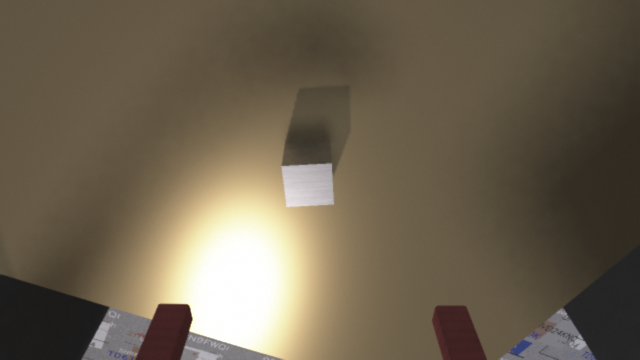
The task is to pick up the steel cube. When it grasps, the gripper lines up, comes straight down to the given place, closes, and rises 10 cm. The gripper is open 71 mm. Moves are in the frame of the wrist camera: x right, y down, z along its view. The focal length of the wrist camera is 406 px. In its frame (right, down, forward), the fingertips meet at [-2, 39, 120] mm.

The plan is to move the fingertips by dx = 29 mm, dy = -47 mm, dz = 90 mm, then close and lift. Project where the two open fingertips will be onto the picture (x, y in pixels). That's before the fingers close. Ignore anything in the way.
[302, 164] and [439, 165]

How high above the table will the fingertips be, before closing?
3 mm

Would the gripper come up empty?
Yes
